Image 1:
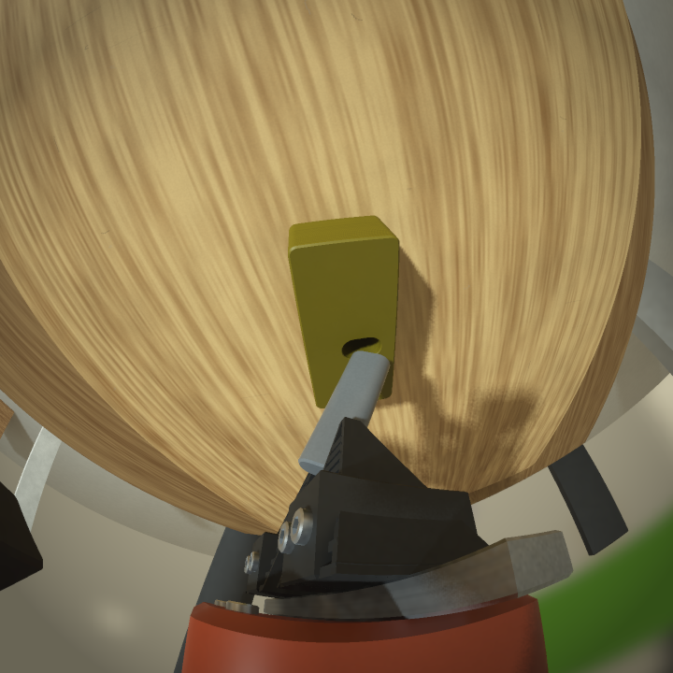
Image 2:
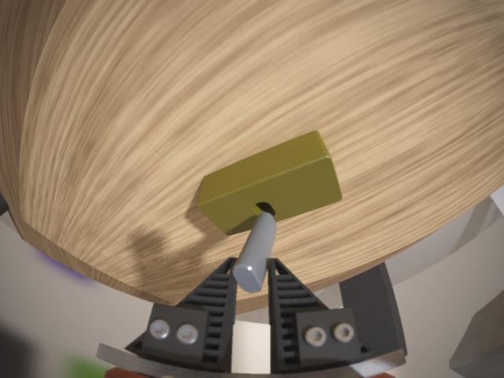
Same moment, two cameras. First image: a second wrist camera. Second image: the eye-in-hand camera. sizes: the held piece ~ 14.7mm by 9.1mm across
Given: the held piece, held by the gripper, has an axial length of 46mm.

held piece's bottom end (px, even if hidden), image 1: [371, 360]
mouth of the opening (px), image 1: [361, 348]
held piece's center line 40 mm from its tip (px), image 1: [329, 453]
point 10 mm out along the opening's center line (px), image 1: [367, 366]
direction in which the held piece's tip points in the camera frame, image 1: [0.36, -0.61, 0.70]
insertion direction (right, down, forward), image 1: [-0.13, -0.61, 0.78]
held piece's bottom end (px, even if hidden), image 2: [267, 223]
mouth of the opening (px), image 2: [264, 211]
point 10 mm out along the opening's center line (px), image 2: [265, 225]
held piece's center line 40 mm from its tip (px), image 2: [250, 270]
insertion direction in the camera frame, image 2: [0.00, -0.70, 0.71]
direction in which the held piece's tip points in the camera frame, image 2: [0.23, -0.31, 0.92]
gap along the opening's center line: 7.8 mm
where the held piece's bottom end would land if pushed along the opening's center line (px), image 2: [267, 212]
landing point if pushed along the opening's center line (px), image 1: [366, 346]
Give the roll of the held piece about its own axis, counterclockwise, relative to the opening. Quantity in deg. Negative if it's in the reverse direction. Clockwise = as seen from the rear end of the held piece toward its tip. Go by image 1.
0.8
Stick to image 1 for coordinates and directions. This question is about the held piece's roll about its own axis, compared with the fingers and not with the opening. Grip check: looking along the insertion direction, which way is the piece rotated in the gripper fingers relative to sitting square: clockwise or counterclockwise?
Counterclockwise
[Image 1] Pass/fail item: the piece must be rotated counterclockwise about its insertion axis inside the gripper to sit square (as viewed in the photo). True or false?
False
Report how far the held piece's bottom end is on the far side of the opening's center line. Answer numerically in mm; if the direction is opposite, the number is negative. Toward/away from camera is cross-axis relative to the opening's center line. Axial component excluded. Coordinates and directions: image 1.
-0.2
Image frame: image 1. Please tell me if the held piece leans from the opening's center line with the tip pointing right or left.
right
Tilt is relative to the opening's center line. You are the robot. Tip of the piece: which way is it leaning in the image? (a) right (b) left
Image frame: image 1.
a
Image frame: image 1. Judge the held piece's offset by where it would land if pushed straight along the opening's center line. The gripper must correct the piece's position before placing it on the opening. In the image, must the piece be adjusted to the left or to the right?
To the left
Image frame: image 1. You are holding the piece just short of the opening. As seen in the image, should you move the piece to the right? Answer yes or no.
No
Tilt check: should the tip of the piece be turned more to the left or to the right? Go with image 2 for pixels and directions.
left
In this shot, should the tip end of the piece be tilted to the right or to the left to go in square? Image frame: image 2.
It should be tilted to the left.
